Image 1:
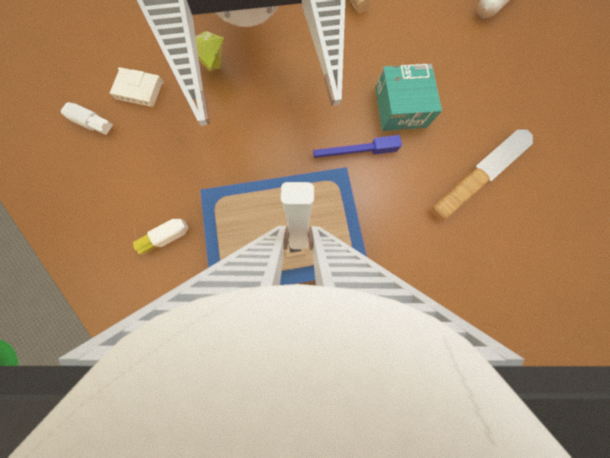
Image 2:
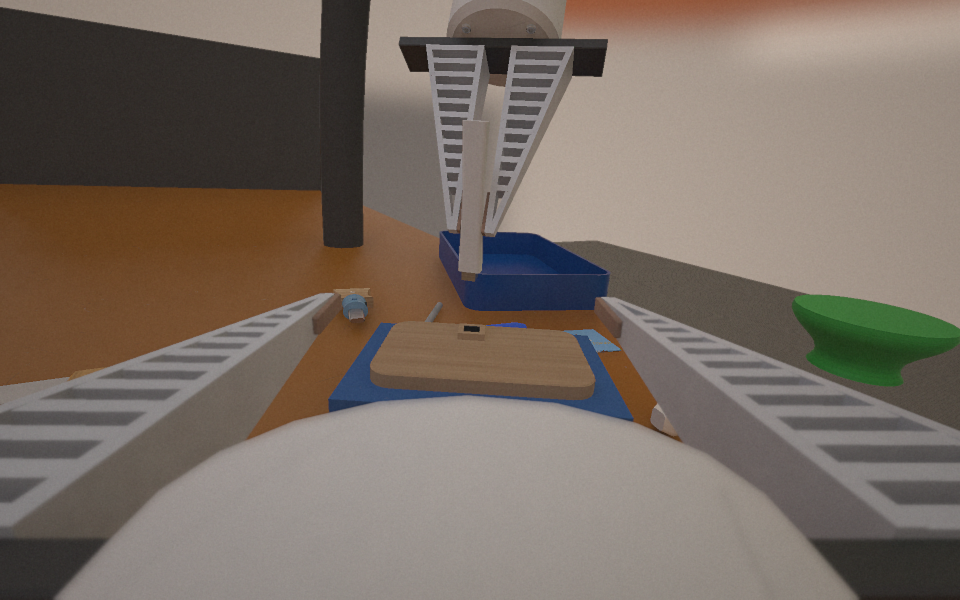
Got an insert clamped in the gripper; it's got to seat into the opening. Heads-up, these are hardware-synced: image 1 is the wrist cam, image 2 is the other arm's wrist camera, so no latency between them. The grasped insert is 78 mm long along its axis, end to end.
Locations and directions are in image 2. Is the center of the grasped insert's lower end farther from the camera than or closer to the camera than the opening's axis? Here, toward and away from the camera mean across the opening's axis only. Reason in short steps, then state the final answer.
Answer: Bottom at (469, 278), opening at (471, 328)
Gap along the axis ≈ 27.7 mm
Pushed straight in, it lands at (467, 326)
Its miss has a component of 1.6 px farther from the camera
Scale that way ≈ 0.67 px/mm
Offset = 1.6 / 0.67 = 2.4 mm
Answer: Farther
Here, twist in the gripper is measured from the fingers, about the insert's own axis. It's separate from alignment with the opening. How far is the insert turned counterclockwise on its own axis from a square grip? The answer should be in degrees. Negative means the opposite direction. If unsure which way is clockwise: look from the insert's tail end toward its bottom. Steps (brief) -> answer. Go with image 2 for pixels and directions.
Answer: Across its bottom, its midline runs from (463, 277) to (476, 279)
Square in the fingers, that would run from (463, 277) to (476, 279)
So it's rolled about 0°
Answer: 0
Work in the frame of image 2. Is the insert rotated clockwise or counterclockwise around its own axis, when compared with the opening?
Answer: Clockwise
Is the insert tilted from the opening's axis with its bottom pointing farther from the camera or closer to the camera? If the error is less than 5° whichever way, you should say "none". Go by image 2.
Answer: Farther
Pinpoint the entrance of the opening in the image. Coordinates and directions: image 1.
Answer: (294, 246)
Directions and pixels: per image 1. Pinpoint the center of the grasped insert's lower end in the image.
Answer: (298, 244)
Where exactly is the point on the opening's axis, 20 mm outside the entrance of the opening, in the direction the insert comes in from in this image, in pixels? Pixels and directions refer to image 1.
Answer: (294, 242)
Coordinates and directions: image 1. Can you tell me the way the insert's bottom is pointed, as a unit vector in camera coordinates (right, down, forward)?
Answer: [-0.02, 0.30, 0.95]
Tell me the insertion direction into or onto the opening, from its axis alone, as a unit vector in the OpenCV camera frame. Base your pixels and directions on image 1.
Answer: [-0.03, 0.19, 0.98]
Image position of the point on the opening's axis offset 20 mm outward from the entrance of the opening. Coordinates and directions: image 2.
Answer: (473, 293)
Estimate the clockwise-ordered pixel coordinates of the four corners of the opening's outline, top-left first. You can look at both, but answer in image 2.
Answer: (464, 325), (479, 326), (479, 332), (463, 331)
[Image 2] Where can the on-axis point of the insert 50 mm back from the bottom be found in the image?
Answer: (473, 182)
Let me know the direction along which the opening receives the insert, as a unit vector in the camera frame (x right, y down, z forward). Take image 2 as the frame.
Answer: [-0.06, 0.95, 0.30]
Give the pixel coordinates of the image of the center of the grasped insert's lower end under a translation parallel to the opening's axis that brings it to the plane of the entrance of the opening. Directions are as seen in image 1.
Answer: (298, 248)
